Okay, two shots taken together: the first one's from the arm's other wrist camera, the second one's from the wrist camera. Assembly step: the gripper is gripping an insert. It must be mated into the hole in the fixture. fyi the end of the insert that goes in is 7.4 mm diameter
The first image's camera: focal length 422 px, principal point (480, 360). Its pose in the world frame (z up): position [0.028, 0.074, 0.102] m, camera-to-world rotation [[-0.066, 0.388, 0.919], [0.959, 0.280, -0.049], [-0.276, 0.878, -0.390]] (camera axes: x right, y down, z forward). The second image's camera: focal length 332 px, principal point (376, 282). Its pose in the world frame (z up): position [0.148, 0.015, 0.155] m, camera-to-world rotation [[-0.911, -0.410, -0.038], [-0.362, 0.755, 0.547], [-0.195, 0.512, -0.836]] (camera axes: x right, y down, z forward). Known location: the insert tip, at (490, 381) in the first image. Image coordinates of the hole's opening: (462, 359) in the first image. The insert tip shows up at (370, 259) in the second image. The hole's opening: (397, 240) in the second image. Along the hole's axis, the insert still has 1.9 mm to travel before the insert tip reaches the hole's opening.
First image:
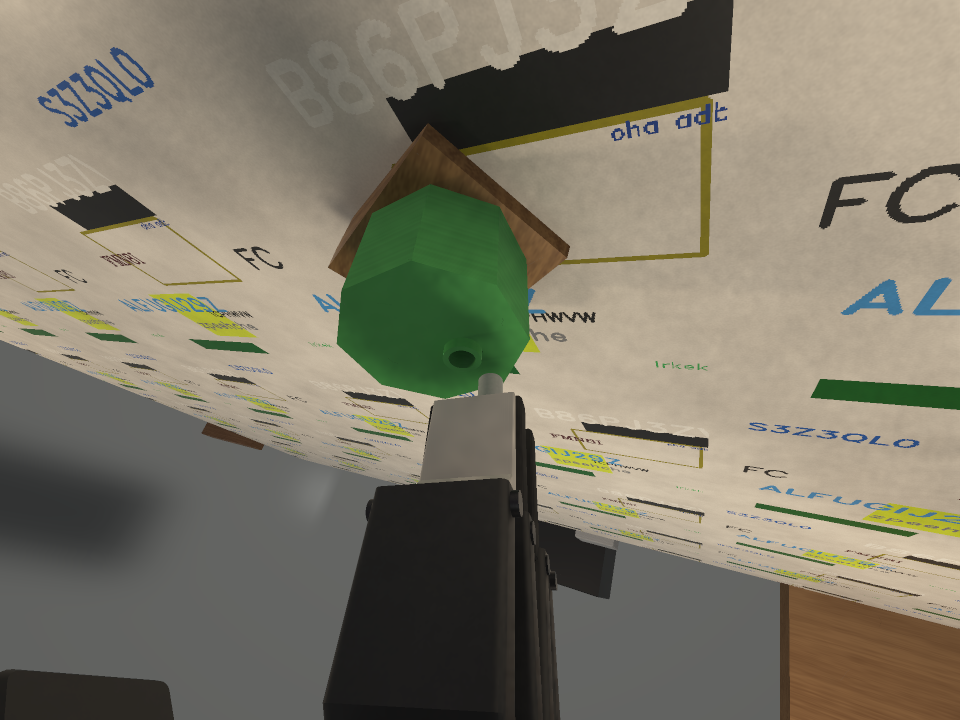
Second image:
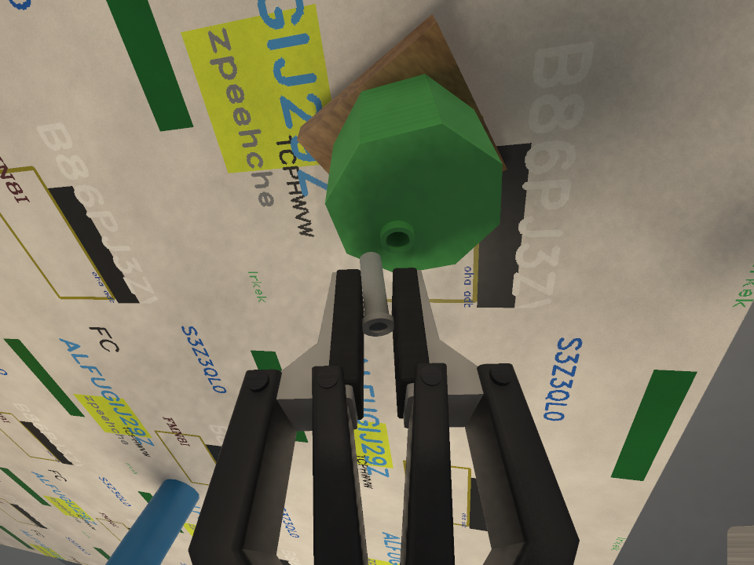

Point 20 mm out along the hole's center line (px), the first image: (456, 416)
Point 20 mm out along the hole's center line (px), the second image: (401, 286)
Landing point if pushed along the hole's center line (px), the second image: (370, 255)
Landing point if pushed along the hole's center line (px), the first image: (490, 376)

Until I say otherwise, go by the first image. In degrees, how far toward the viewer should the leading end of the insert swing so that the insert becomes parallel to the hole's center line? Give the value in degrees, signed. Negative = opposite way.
5

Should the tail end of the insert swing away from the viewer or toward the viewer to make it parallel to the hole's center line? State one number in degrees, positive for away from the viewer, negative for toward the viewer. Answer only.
5

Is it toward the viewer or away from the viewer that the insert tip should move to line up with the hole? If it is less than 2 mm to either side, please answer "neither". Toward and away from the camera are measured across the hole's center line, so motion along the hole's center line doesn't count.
Toward
